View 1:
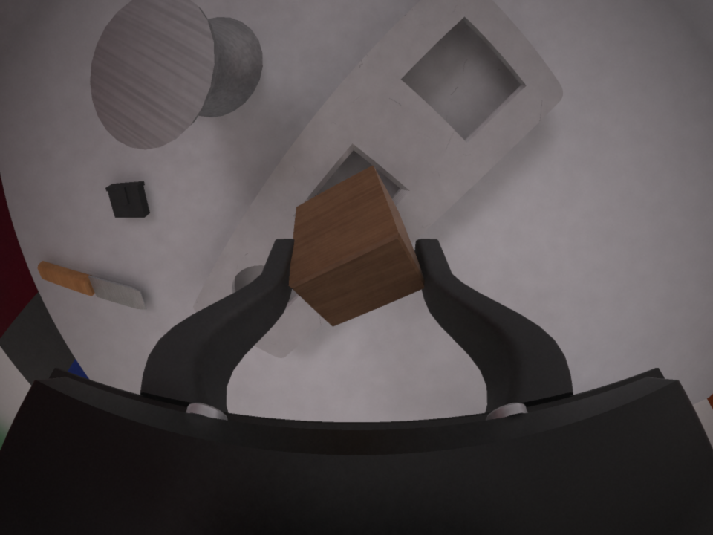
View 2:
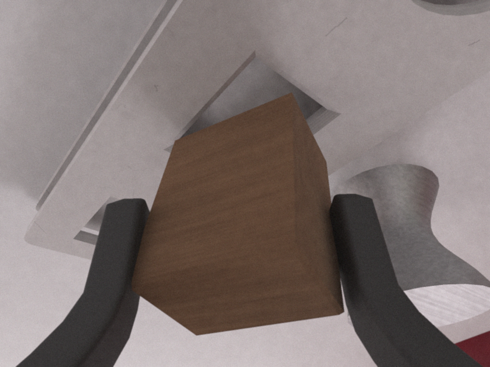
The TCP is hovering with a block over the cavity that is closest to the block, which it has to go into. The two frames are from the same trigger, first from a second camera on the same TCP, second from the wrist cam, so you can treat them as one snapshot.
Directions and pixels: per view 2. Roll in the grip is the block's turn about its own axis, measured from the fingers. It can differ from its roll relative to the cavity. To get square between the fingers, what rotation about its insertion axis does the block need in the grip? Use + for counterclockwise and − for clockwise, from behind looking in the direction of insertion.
-28°
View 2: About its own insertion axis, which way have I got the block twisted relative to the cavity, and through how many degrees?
Clockwise, through 22 degrees.
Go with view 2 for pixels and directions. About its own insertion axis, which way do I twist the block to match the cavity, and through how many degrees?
Counterclockwise, through 22 degrees.
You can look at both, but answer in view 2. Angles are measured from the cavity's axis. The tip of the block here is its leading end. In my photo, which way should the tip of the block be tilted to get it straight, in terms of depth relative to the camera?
Toward the camera
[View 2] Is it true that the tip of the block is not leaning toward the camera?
Yes
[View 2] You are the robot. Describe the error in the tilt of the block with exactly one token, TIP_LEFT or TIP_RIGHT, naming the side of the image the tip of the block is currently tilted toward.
TIP_RIGHT
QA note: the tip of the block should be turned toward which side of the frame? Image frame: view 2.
Left
